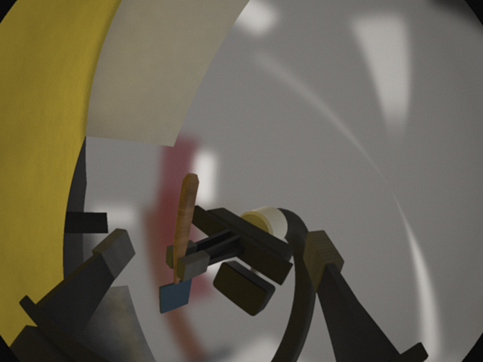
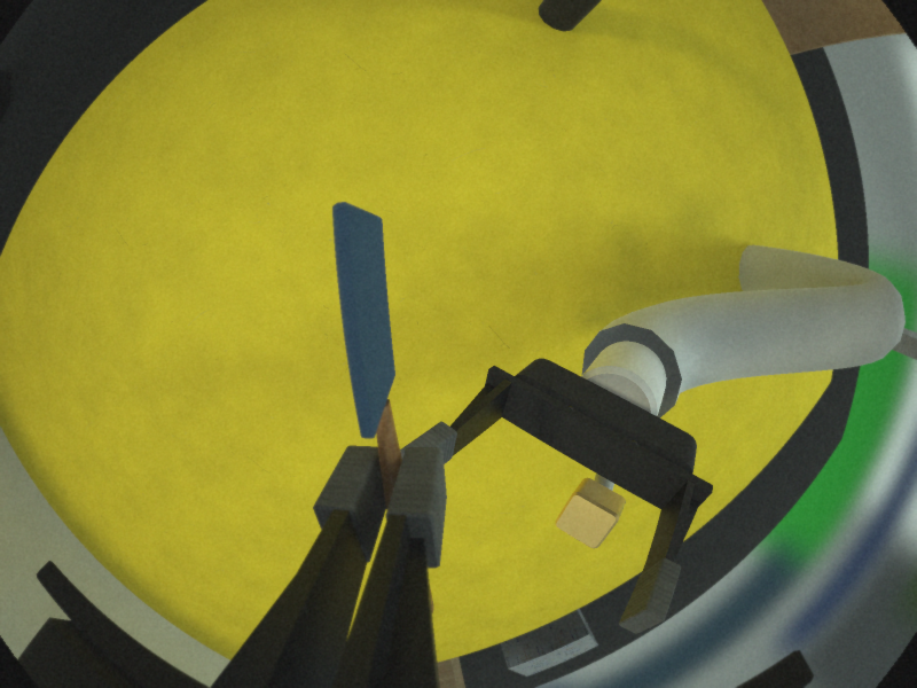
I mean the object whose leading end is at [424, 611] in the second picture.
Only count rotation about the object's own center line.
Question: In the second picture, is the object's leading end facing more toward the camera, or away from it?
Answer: Away
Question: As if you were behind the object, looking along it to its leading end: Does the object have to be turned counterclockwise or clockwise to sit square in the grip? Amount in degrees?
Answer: Clockwise, 5°
